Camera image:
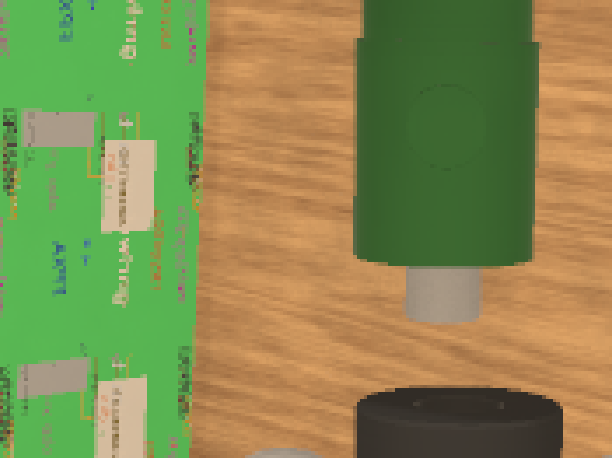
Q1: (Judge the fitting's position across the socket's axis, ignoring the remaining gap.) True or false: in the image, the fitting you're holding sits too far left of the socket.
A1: True
